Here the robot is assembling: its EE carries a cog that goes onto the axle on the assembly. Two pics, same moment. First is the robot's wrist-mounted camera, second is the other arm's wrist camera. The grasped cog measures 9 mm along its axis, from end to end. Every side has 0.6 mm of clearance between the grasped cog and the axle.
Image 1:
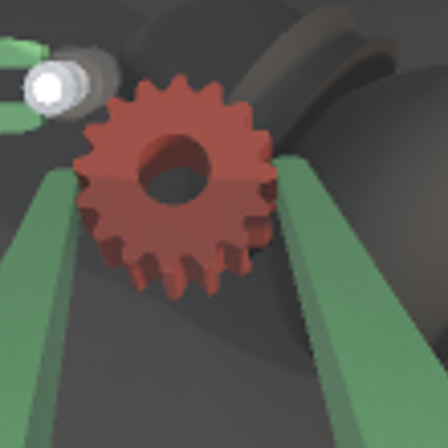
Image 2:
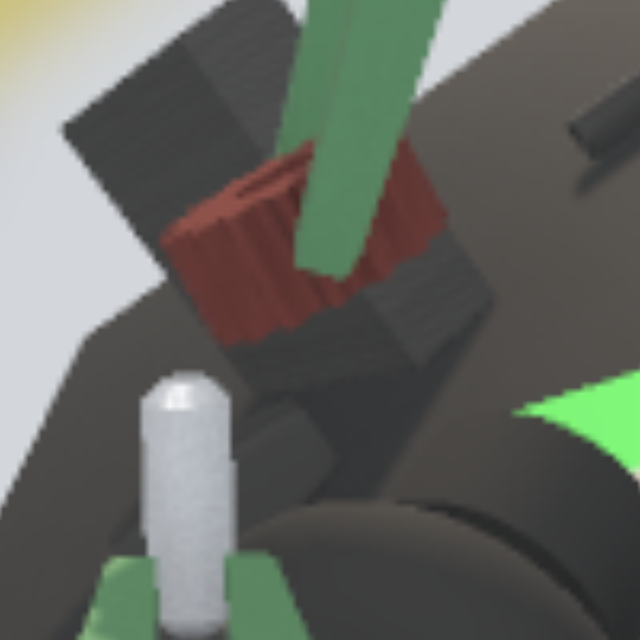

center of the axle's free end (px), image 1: [47, 89]
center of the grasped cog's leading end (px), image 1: [179, 200]
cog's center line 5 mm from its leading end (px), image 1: [176, 183]
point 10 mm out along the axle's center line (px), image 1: [34, 92]
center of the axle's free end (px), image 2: [184, 379]
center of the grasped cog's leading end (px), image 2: [331, 278]
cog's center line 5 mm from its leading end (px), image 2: [300, 222]
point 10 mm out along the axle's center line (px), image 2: [180, 233]
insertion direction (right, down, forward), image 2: [0.03, 1.00, 0.05]
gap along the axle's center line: 4.8 mm
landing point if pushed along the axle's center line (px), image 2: [333, 340]
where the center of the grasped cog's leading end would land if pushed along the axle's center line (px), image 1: [180, 194]
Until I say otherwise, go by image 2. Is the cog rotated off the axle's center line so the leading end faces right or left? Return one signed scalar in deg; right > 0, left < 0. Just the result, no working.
27
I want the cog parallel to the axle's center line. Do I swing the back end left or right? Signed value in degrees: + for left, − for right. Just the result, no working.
-27
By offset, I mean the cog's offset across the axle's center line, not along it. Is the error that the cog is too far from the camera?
Yes
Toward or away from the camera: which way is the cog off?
Away from the camera
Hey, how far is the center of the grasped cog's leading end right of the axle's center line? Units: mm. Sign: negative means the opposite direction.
10.8
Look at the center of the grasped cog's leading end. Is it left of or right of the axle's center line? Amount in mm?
right, 10.8 mm
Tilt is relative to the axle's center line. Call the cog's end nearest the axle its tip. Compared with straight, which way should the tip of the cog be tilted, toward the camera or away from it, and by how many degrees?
Toward the camera, 5°
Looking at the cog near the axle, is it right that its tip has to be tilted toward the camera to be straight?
Yes
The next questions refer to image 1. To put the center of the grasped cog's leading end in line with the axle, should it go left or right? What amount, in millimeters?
left, 14.9 mm
